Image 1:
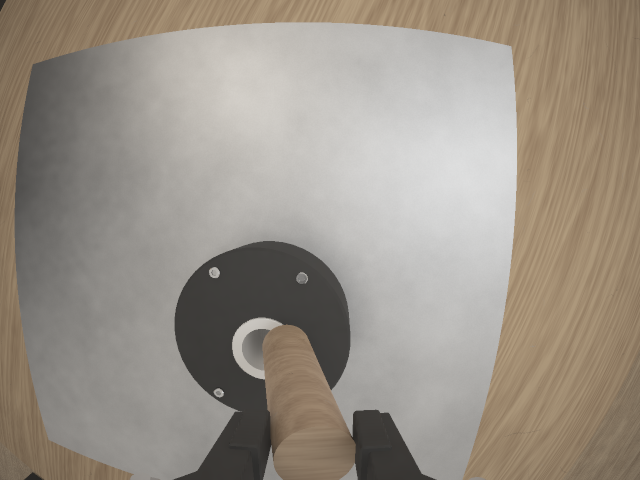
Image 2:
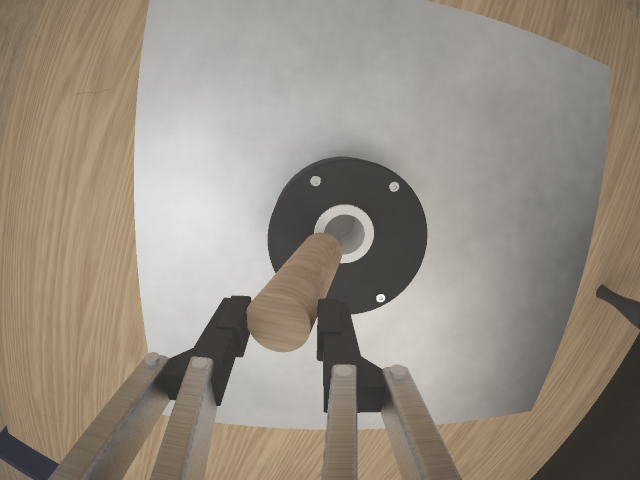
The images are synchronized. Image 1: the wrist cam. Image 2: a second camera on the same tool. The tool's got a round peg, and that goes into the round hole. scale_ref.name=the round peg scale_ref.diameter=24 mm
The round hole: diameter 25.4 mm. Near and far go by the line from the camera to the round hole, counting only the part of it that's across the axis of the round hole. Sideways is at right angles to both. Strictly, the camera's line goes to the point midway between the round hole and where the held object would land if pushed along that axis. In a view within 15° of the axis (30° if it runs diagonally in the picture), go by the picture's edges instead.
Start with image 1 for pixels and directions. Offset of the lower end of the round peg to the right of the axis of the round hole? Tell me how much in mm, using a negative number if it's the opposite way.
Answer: +10

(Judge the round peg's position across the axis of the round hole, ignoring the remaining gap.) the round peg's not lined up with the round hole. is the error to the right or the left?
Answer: to the right

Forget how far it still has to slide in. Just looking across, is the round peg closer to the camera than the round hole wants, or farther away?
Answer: closer

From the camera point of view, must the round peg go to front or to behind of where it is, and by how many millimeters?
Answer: To behind, 13 mm

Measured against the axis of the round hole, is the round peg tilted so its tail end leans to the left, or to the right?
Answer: right

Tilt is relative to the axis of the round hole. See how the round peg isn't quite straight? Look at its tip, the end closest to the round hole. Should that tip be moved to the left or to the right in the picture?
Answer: Right

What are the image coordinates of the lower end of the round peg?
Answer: (286, 346)

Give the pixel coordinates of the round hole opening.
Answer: (263, 350)

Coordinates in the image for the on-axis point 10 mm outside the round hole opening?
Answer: (260, 357)

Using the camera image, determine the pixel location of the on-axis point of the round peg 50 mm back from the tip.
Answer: (298, 395)

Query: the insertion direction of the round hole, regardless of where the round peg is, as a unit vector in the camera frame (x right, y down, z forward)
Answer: [0.06, -0.08, 1.00]

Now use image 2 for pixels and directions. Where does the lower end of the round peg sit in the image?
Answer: (321, 252)

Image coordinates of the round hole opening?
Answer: (344, 234)

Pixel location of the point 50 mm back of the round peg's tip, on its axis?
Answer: (302, 284)

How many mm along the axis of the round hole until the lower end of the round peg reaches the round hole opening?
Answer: 12 mm

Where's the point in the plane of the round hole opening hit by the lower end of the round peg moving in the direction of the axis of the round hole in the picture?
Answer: (320, 246)

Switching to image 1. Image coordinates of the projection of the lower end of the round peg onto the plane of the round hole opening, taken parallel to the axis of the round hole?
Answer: (289, 338)

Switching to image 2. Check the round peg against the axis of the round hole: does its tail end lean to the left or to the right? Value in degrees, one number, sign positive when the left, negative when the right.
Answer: +12.8

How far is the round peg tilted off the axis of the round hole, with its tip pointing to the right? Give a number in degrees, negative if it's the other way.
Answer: +12.8
